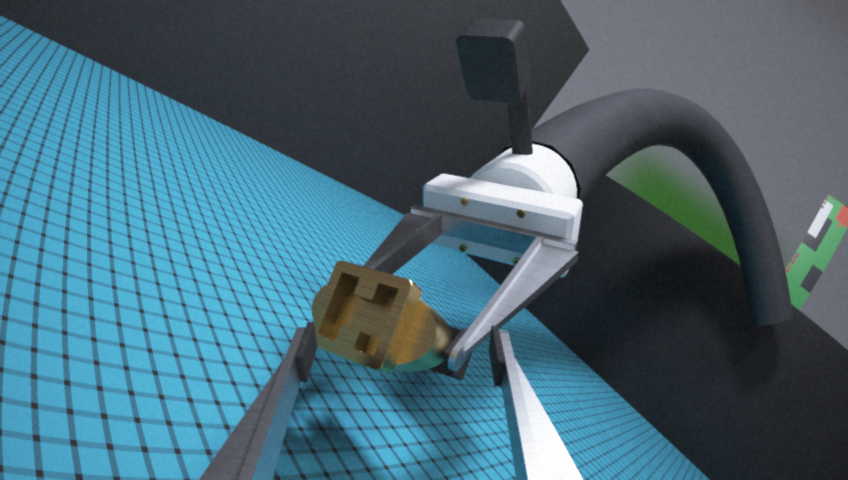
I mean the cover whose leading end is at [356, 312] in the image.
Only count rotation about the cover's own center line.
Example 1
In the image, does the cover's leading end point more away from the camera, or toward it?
toward
